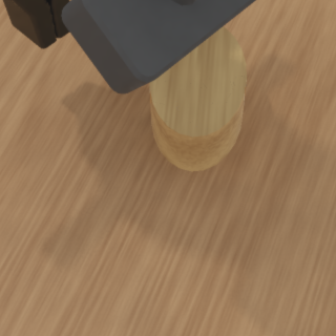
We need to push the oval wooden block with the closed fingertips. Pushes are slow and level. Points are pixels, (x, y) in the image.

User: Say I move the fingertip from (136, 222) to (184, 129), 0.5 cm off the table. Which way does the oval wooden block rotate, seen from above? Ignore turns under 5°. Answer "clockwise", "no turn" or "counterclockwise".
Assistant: no turn
